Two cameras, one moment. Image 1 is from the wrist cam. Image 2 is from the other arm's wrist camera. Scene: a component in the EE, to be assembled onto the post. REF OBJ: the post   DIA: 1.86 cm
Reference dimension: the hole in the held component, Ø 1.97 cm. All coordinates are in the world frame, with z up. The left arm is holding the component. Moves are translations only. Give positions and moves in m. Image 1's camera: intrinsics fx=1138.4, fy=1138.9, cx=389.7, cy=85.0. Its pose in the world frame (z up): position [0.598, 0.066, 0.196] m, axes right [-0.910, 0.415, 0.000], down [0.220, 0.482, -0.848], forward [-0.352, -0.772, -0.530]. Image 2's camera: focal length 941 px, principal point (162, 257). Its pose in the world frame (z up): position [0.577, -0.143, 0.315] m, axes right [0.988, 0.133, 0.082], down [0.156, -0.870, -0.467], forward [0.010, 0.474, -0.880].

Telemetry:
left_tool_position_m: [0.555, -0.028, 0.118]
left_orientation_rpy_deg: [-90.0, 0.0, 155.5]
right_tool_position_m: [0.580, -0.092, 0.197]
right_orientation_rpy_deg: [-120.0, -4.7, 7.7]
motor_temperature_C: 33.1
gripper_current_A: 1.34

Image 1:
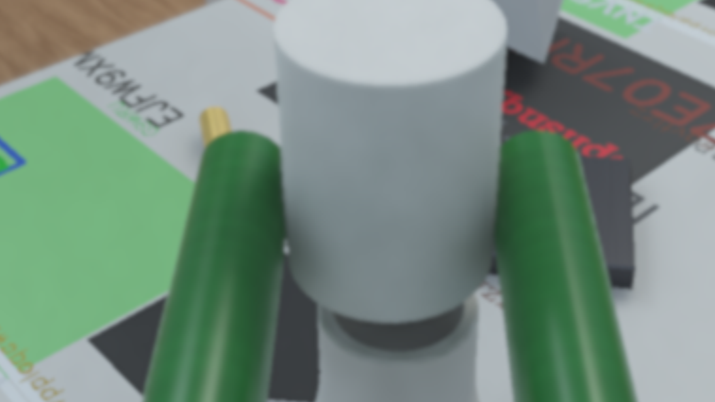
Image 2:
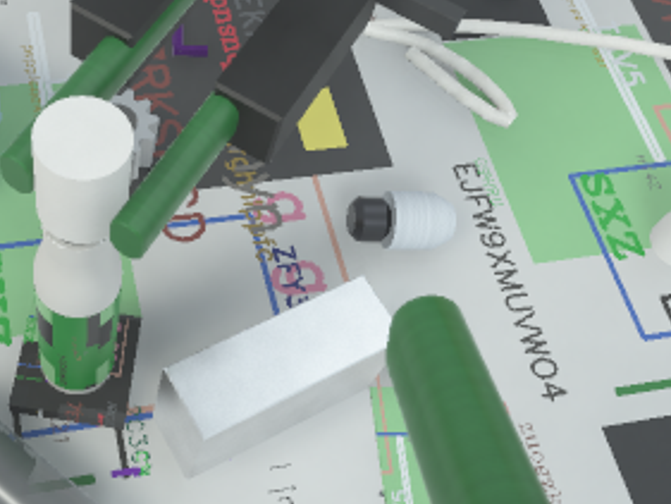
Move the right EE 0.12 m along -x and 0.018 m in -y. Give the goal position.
[0.460, -0.110, 0.197]
